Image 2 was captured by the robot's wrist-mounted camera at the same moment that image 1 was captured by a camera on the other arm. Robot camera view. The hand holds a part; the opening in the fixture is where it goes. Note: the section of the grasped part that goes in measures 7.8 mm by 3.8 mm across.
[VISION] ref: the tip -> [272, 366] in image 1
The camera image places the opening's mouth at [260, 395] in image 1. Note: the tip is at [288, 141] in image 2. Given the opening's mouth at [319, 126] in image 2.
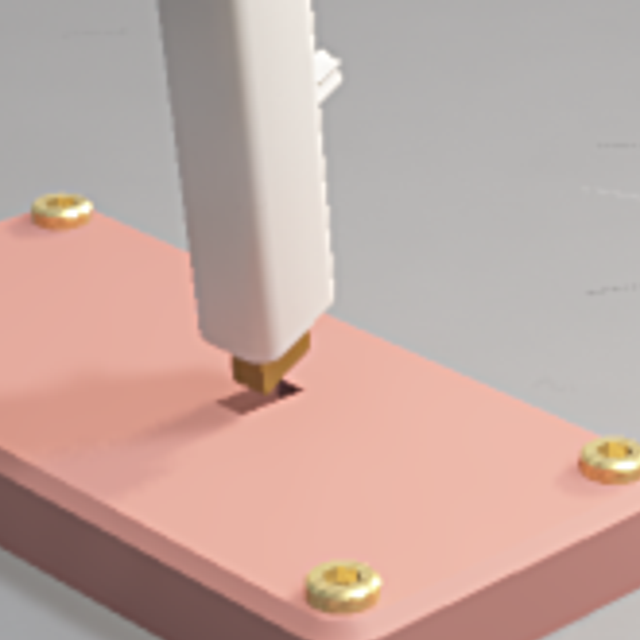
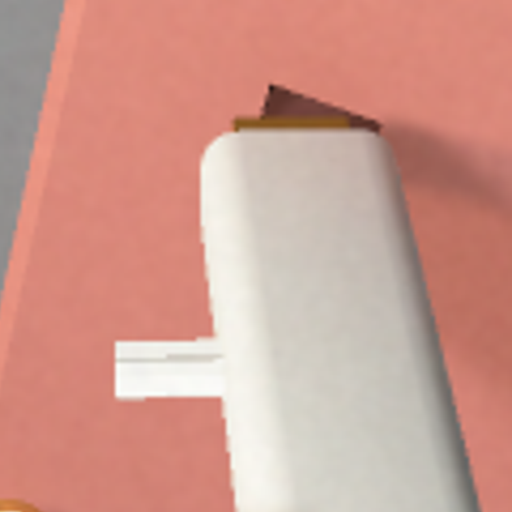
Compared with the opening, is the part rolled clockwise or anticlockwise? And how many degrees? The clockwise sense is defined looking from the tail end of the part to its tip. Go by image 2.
anticlockwise, 13°
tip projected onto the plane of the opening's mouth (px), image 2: [297, 118]

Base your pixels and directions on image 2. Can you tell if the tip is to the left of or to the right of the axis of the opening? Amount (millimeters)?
left, 1.6 mm

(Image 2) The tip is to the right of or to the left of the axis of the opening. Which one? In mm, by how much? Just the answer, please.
left, 1.6 mm
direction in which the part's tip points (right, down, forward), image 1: [-0.01, 0.67, 0.74]

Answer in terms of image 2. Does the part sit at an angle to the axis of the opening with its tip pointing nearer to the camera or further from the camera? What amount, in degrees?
further, 13°

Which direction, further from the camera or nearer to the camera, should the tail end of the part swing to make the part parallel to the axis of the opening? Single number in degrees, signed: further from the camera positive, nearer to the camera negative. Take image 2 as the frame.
13
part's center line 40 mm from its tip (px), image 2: [350, 481]
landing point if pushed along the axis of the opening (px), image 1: [273, 390]
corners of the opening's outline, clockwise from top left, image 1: [214, 401], [277, 376], [305, 390], [242, 415]
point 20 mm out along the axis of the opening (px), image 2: [255, 311]
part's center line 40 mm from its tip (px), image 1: [238, 37]

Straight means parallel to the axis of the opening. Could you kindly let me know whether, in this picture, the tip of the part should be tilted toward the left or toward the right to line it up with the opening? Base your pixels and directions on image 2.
The tip should be tilted toward the right.

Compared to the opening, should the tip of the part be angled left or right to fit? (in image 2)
Right.
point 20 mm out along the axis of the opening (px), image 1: [253, 204]
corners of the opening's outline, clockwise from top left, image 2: [270, 83], [383, 123], [367, 169], [256, 130]
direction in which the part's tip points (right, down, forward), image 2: [-0.12, -0.66, 0.74]

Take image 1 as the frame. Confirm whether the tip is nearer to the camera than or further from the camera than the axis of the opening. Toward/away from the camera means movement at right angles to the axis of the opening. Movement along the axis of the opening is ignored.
further

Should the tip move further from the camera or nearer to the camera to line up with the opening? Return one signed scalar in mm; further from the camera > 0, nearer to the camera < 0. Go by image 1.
-1.0
